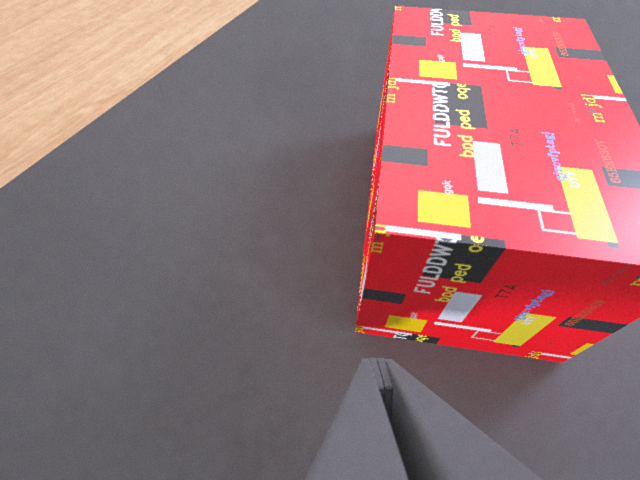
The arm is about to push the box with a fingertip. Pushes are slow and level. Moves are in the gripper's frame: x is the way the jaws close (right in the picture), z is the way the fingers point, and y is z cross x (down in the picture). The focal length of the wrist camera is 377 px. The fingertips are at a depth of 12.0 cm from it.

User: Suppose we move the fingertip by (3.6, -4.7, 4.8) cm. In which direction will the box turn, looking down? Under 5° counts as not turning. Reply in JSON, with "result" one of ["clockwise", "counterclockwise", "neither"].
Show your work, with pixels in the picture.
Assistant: The push goes from (375, 382) to (450, 218).
In the picture, it goes mostly up.
The center of mass is at (472, 171). Projected to the push's height, it's at (484, 146).
The push's line passes through the center of mass.
Pushing up, through the center of mass, slides it with almost no turn.
Answer: {"result": "neither"}
